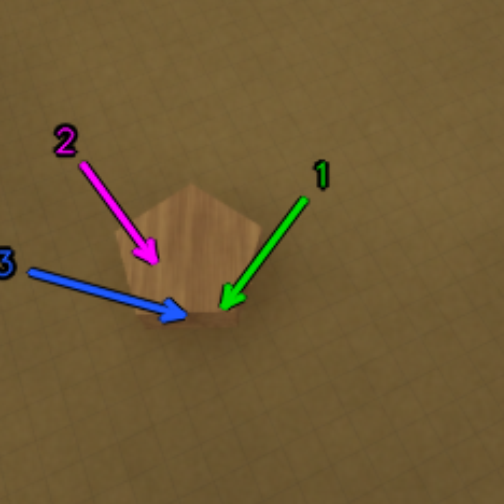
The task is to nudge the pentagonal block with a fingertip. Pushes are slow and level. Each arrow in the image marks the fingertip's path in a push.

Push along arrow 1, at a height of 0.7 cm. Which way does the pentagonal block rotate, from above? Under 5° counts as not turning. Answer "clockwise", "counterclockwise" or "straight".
clockwise
